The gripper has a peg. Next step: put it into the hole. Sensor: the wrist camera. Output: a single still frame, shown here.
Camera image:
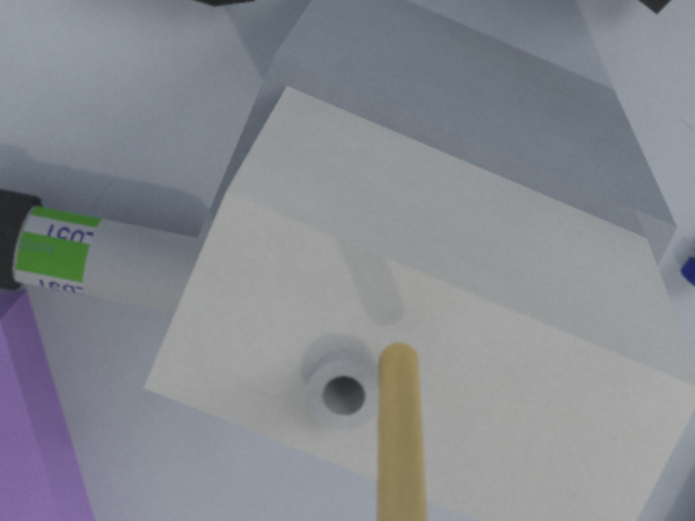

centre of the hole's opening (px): [343, 395]
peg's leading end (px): [398, 361]
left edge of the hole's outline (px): [322, 392]
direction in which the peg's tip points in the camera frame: [-0.06, -0.21, 0.98]
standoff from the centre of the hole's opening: 3 mm
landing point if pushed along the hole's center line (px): [399, 350]
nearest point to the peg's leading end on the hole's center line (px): [341, 406]
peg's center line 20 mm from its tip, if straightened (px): [387, 457]
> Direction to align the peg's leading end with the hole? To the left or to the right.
left
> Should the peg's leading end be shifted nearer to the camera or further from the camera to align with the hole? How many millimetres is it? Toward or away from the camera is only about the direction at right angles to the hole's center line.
further, 6 mm
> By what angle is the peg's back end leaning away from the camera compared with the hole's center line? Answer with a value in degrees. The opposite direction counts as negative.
-1
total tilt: 4°
